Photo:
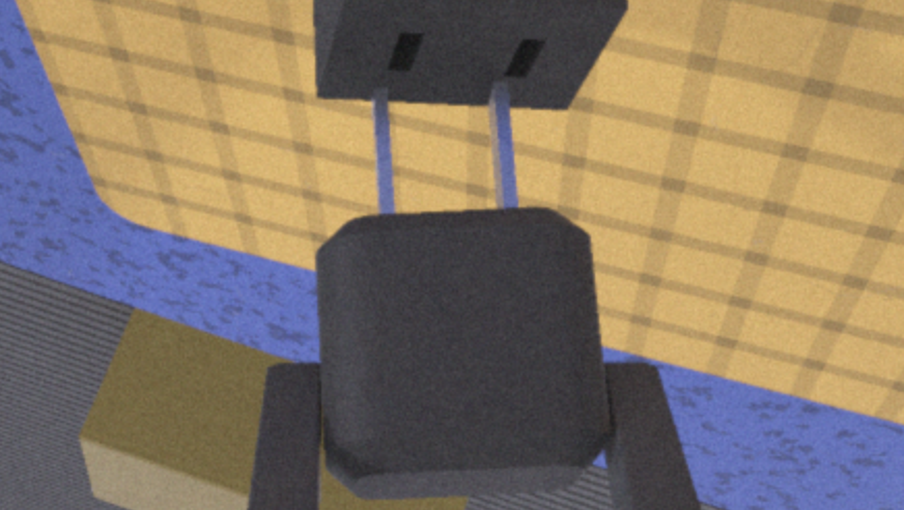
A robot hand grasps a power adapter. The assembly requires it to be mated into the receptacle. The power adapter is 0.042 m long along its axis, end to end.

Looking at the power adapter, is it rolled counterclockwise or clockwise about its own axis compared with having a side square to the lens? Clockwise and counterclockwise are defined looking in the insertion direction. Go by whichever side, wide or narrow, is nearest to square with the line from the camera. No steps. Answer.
Clockwise

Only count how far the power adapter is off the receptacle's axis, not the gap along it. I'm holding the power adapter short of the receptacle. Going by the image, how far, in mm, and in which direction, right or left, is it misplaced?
3.1 mm, left

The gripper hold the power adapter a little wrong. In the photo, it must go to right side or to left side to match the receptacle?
Right side

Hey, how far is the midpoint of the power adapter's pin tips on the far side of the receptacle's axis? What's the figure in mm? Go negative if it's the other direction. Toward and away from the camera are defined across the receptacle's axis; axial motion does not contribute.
5.9

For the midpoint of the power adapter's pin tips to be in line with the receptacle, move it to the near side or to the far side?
Near side

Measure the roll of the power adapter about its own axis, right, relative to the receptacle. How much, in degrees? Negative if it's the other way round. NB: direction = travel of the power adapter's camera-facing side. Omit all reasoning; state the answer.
-10

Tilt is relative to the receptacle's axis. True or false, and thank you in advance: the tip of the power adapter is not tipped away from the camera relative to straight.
True

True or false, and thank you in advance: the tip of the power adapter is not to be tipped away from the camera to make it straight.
False
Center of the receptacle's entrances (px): (465, 55)
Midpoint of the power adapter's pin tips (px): (438, 94)
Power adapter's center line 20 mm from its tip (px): (451, 270)
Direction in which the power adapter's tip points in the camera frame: [-0.05, -0.96, 0.28]
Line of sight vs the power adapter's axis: 64 degrees

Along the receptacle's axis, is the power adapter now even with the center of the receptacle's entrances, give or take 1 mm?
Yes
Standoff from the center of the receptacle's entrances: 0.9 mm
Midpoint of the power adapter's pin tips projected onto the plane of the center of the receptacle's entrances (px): (437, 87)
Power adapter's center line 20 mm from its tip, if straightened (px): (449, 265)
